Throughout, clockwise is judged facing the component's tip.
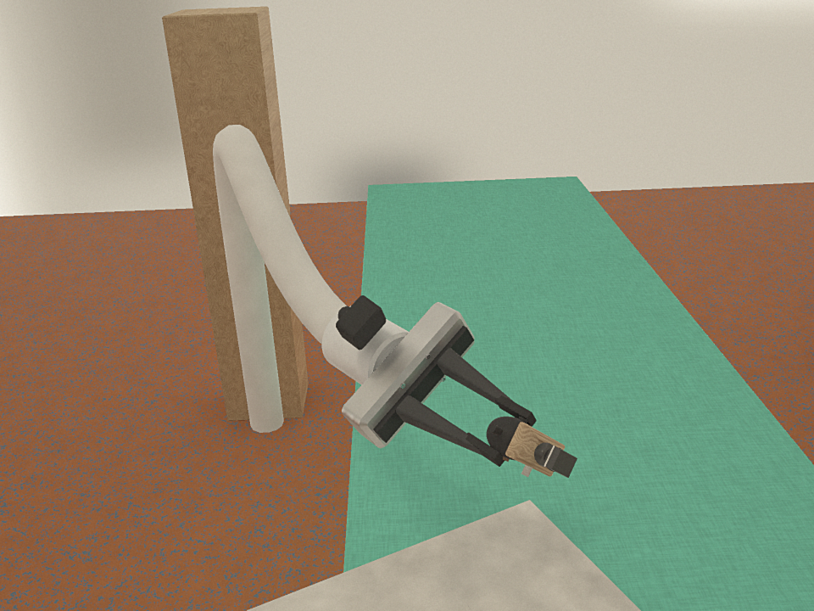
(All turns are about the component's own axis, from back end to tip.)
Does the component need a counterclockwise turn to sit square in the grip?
No
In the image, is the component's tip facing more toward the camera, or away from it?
Toward
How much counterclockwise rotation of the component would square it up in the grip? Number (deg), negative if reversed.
-17
